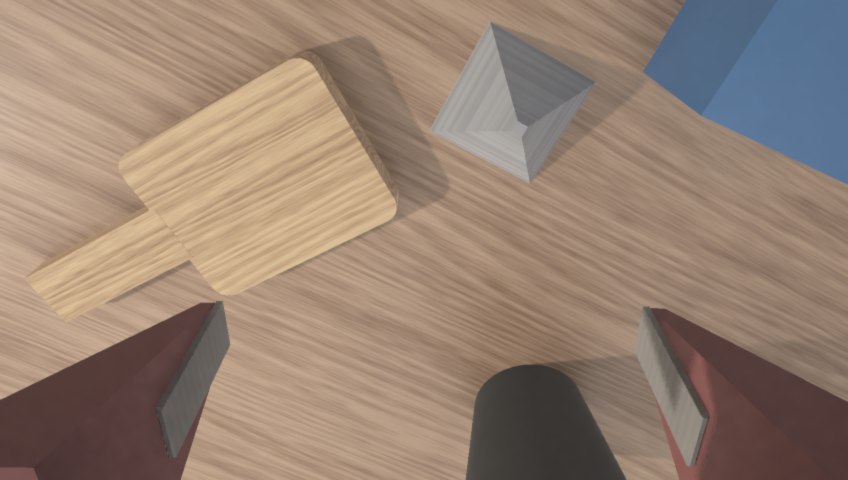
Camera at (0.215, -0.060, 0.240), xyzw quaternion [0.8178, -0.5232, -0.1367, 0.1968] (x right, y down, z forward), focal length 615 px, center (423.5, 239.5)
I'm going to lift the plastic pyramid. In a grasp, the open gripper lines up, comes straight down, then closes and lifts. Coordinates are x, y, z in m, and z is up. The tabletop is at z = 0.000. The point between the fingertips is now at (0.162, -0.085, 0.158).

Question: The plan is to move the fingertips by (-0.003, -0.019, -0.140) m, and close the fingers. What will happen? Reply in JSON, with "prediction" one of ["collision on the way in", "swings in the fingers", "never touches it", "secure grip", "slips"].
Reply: {"prediction": "slips"}
